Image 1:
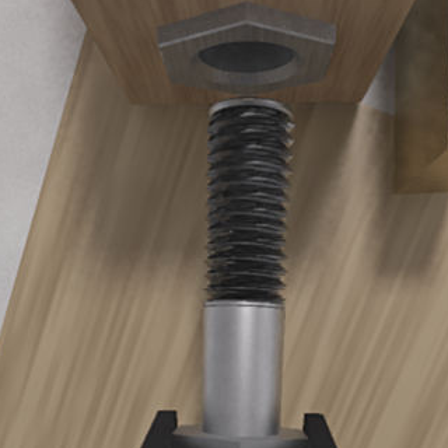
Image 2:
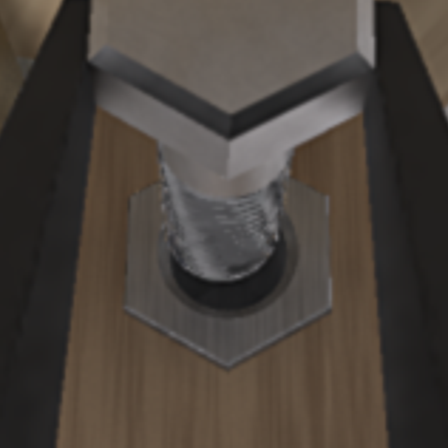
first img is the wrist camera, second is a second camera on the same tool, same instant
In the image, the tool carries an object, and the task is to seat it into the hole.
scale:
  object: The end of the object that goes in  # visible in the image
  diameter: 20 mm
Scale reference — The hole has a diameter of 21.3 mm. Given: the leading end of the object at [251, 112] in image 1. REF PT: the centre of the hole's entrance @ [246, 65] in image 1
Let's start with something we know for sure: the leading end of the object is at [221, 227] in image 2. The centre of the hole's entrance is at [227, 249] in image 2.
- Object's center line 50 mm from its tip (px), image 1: [243, 338]
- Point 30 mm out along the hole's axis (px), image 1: [247, 209]
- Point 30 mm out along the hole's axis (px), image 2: [224, 181]
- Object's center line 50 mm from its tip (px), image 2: [227, 112]
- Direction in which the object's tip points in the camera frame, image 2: [-0.02, 0.41, 0.91]
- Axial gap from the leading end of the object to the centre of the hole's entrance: 9.4 mm
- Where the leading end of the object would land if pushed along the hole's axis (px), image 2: [222, 246]
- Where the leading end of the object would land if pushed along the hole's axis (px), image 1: [251, 66]
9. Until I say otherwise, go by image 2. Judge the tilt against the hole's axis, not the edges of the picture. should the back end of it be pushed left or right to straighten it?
left
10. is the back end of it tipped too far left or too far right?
right
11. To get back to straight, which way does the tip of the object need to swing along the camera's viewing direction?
Toward the camera
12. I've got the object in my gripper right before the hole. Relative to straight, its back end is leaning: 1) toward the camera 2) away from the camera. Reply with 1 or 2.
1
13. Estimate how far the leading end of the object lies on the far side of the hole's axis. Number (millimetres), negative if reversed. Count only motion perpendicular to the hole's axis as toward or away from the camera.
0.6
